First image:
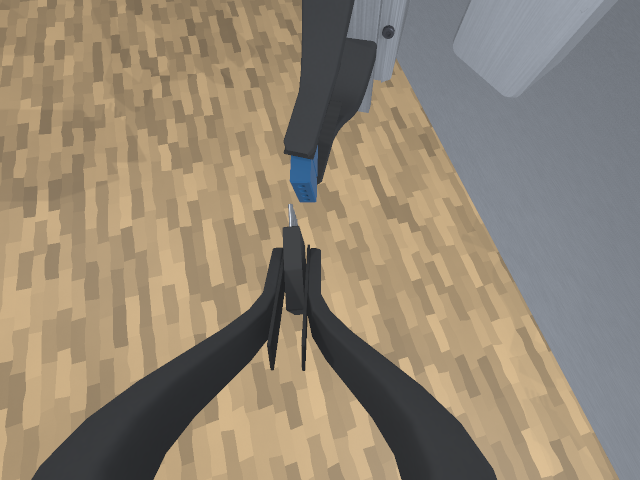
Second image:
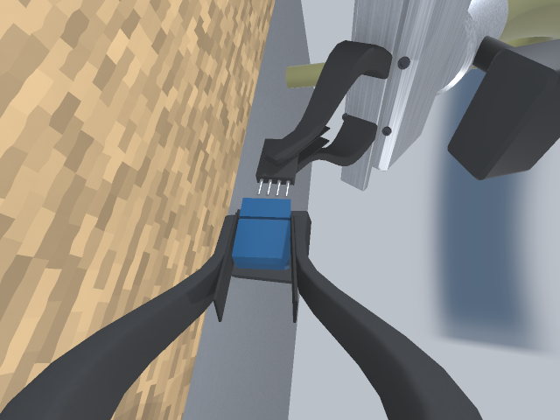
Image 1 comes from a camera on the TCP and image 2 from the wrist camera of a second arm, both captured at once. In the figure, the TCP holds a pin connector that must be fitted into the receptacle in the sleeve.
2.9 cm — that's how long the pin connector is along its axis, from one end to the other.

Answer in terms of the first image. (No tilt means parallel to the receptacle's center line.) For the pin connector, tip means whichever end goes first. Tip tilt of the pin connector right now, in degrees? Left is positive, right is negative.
+6°

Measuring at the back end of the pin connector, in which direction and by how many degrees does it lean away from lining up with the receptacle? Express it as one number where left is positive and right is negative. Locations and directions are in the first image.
-6°

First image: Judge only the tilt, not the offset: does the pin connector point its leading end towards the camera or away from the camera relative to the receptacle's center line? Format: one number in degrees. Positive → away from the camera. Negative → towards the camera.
+7

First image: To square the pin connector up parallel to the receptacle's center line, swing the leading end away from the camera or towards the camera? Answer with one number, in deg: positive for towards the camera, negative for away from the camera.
+7

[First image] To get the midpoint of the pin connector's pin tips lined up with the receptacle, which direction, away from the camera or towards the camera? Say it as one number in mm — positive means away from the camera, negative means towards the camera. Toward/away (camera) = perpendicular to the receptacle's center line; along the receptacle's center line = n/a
+1

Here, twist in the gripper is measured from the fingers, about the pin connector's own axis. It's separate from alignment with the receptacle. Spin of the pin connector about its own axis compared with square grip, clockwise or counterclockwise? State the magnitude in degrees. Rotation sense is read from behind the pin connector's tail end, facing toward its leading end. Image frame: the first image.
4° counterclockwise

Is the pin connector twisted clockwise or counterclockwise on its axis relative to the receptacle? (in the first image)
Clockwise

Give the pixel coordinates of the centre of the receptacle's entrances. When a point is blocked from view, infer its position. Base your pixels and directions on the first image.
[304, 193]

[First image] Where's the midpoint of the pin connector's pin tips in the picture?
[293, 212]

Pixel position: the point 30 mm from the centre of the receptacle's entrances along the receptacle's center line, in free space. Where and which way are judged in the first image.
[300, 293]

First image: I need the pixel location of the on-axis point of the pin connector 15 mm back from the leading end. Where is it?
[295, 261]

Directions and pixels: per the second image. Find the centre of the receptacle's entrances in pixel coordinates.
[267, 203]

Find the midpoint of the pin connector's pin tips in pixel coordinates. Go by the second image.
[272, 195]

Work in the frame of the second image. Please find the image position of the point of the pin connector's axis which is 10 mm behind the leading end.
[276, 175]

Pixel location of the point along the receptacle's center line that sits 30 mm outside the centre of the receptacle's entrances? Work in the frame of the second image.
[272, 150]

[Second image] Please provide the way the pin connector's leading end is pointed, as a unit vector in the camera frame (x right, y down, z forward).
[-0.14, 0.83, -0.54]

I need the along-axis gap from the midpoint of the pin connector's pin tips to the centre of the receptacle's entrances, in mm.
6

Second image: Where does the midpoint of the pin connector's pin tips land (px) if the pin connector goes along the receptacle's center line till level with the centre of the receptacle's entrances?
[270, 208]

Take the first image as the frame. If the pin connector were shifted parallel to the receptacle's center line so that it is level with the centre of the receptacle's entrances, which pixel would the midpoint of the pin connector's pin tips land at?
[293, 192]

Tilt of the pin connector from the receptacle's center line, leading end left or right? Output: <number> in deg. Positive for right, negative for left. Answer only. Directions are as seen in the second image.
-5

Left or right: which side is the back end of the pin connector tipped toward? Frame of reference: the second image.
Right
